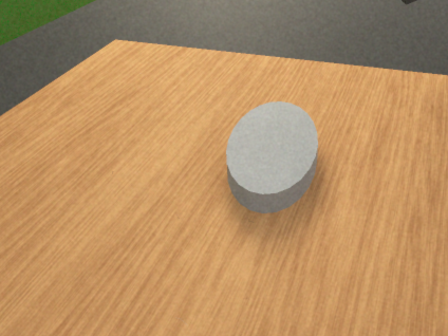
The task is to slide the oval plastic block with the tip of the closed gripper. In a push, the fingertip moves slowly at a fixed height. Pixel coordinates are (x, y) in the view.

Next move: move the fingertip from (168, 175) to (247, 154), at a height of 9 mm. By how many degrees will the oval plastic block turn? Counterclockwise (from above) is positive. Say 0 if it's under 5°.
0
